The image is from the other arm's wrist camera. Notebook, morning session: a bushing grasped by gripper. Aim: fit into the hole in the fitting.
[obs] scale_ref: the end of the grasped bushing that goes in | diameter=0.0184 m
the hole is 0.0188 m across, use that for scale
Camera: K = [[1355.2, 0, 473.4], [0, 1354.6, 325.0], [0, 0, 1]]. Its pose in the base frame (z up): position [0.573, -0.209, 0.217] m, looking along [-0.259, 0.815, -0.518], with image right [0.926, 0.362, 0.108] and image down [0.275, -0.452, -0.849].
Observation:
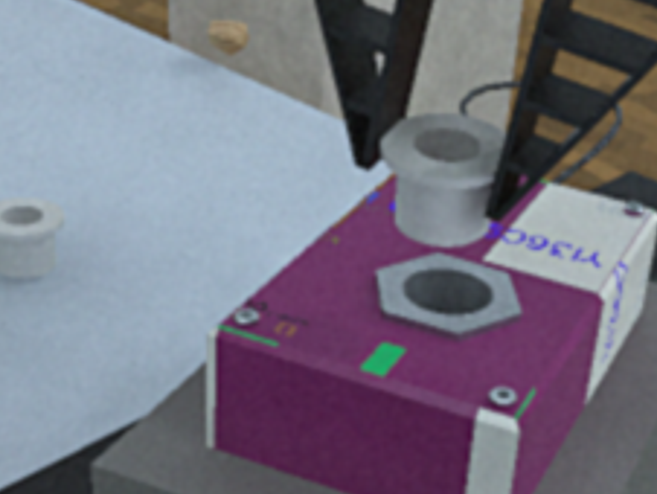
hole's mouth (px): (447, 291)
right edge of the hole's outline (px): (493, 296)
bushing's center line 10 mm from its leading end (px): (445, 175)
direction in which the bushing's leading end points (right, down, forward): [-0.07, 0.80, 0.60]
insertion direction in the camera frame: [-0.11, 0.85, 0.52]
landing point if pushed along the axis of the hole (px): (433, 302)
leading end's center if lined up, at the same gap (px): (457, 209)
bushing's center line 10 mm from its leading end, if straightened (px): (447, 173)

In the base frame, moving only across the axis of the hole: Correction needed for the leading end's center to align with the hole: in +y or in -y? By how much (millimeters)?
+y, 5.7 mm

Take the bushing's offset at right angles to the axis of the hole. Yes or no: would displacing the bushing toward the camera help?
No

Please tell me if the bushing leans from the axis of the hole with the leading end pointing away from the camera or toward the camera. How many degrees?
away, 6 deg

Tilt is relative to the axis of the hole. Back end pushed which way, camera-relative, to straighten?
Away from the camera.

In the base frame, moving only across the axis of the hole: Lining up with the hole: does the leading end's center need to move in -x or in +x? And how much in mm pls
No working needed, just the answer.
+x, 0.8 mm

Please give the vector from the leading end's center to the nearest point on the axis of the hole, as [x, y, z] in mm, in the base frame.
[0.8, 5.7, 0.0]

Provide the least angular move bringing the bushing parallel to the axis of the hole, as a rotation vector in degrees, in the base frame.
[-6, 0, 0]

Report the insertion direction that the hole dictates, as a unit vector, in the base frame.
[0.00, 0.00, -1.00]
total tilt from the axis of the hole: 6 deg
